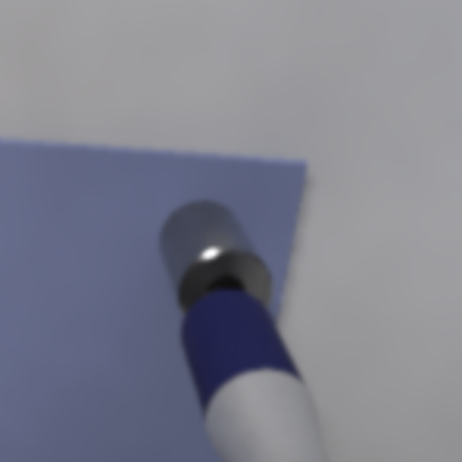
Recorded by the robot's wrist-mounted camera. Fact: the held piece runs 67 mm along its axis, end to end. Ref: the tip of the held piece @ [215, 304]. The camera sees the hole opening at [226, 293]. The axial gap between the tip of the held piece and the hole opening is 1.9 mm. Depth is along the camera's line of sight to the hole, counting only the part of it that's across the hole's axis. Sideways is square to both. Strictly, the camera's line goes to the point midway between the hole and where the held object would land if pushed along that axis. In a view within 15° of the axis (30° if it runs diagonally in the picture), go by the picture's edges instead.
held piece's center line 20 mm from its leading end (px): [240, 367]
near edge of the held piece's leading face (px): [208, 290]
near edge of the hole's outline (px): [218, 276]
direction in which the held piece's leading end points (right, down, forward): [0.00, -0.43, 0.90]
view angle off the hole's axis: 26°
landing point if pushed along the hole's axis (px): [213, 299]
